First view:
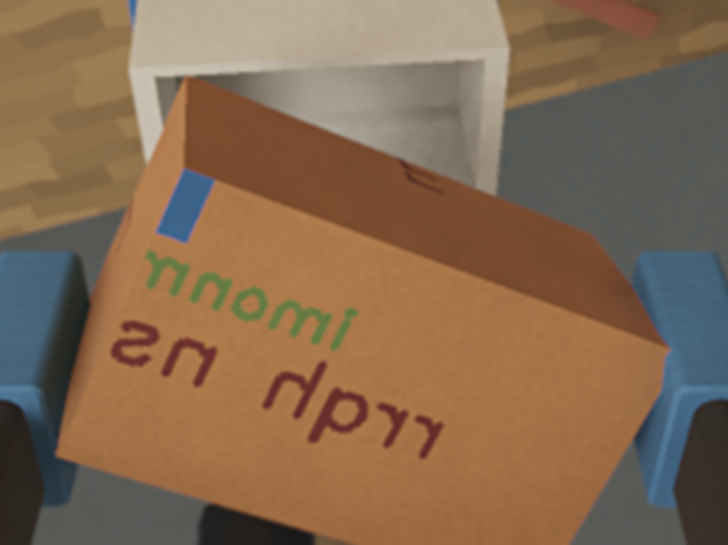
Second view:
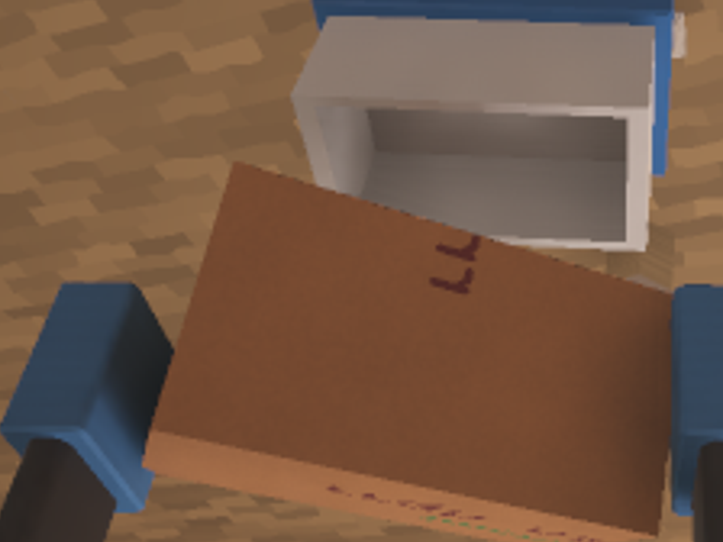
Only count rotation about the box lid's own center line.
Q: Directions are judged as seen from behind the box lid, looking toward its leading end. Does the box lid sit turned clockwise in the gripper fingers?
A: yes

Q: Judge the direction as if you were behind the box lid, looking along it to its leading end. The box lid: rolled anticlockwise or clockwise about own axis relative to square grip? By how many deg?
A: clockwise, 25 deg

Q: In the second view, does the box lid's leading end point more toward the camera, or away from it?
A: away

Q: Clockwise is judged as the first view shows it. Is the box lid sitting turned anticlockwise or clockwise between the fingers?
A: clockwise
